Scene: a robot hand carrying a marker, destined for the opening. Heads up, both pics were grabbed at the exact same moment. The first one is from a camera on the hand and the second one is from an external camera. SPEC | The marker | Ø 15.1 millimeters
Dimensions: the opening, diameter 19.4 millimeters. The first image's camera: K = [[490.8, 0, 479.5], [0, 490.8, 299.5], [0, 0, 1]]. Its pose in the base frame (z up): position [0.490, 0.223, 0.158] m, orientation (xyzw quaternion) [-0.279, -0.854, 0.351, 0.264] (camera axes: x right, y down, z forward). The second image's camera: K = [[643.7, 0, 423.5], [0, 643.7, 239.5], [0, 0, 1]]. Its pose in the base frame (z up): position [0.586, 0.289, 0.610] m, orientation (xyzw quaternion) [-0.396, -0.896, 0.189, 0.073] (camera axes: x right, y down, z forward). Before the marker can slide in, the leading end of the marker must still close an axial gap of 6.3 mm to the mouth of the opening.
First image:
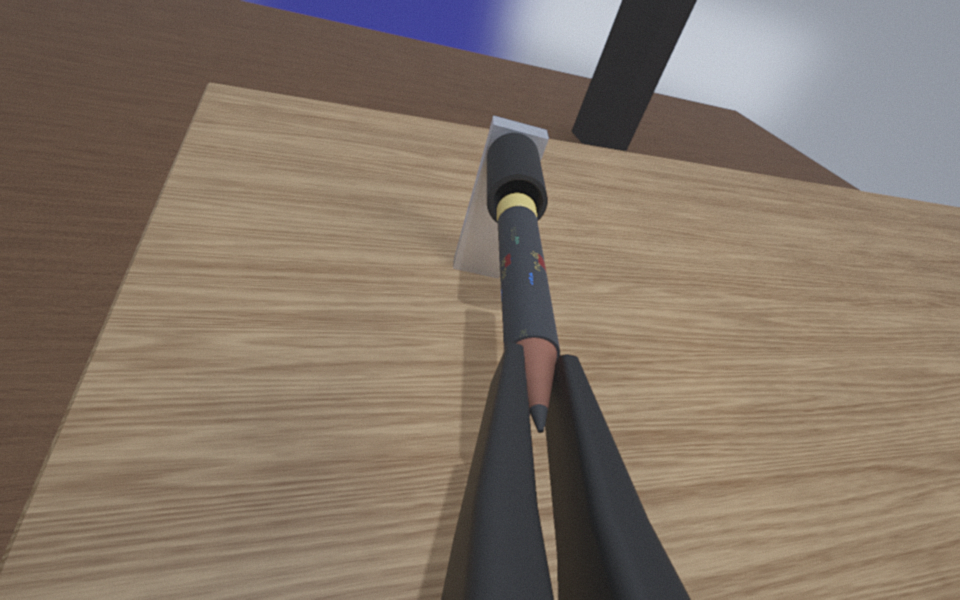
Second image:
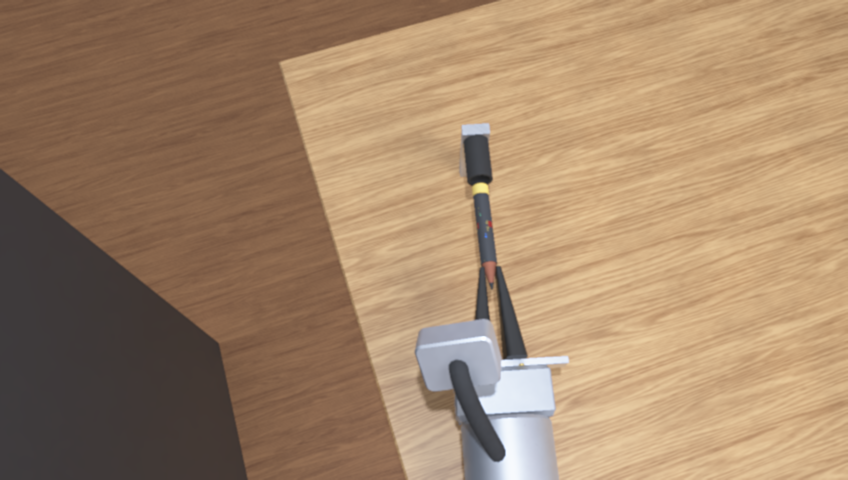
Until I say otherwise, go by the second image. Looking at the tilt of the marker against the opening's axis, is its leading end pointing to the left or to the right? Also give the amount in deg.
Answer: 0°
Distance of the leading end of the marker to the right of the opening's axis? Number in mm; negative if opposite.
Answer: -1
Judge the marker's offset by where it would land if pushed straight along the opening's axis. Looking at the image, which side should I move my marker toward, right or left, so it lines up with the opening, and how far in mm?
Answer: Right, 1 mm
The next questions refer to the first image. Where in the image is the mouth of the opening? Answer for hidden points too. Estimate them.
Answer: (517, 202)
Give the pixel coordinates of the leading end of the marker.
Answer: (516, 209)
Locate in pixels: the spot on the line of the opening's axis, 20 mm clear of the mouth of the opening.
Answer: (519, 228)
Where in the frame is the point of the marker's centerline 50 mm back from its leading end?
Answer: (524, 288)
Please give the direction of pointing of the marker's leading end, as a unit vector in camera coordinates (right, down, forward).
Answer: [0.00, -0.63, 0.78]
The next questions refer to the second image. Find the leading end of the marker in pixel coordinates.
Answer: (479, 186)
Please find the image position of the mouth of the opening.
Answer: (480, 180)
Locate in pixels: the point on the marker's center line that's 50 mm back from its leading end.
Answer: (485, 234)
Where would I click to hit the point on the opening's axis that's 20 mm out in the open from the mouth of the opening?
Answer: (482, 199)
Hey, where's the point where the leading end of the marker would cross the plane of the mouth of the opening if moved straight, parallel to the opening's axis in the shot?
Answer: (479, 180)
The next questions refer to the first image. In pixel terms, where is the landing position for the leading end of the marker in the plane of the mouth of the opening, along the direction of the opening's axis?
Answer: (515, 202)
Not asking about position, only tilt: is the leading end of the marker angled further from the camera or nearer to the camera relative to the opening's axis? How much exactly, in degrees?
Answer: 0°
